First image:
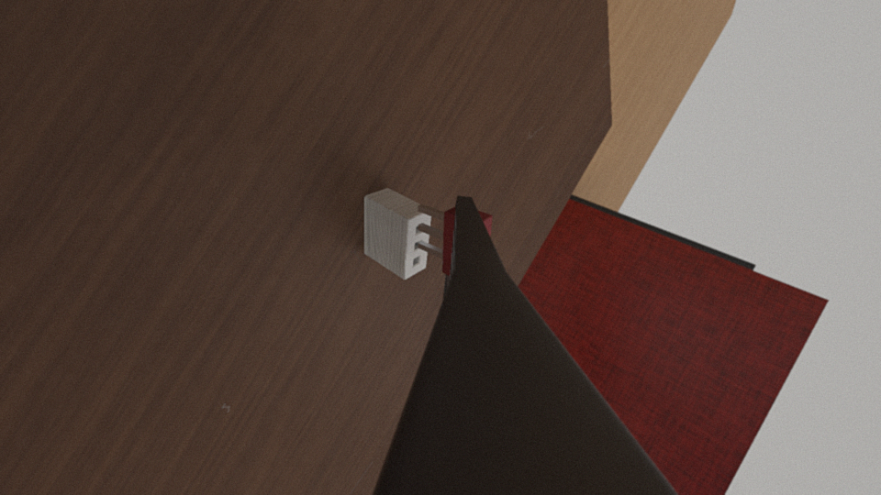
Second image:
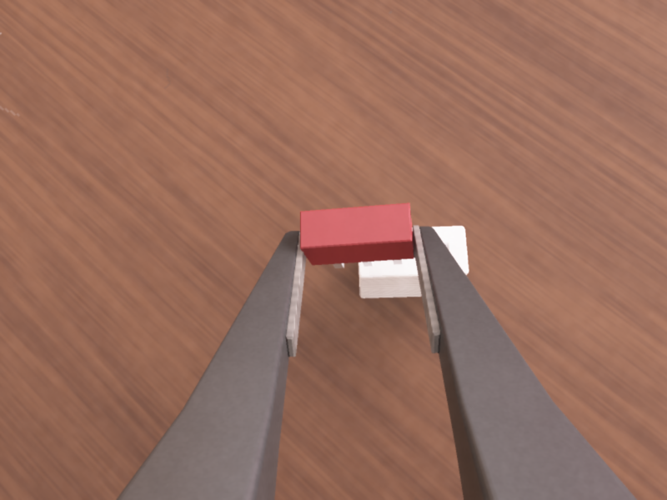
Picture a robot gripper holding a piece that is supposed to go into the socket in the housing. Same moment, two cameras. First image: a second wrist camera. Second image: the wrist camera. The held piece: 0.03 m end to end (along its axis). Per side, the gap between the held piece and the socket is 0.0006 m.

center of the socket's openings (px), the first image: [418, 245]
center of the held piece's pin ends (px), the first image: [420, 226]
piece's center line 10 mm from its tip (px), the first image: [439, 234]
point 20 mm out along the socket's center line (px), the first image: [454, 267]
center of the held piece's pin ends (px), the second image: [368, 262]
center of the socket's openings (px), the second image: [412, 251]
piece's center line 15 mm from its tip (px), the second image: [362, 245]
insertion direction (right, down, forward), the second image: [0.05, 0.30, 0.95]
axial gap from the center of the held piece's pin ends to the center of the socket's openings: 3.3 mm
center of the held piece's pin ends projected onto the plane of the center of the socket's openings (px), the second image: [368, 265]
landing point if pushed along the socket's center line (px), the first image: [413, 223]

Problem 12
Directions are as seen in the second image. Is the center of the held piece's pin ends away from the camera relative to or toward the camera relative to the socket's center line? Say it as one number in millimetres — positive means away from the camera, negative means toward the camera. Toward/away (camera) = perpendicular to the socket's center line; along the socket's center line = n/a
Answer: -5.9

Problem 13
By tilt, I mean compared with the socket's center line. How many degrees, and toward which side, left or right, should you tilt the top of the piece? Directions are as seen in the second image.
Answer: 6 degrees, right

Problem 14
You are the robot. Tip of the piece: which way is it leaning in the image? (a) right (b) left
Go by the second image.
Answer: a

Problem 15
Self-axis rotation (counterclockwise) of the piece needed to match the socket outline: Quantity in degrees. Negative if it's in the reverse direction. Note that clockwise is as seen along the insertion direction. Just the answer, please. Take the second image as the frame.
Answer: 0

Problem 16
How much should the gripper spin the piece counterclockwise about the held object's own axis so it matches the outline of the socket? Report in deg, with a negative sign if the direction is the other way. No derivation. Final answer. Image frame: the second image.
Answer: 0

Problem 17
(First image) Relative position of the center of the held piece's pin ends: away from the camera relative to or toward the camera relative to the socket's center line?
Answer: toward

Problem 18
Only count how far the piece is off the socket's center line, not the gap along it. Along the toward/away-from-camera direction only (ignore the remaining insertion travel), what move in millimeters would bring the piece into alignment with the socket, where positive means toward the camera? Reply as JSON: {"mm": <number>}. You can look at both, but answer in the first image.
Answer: {"mm": -10.7}
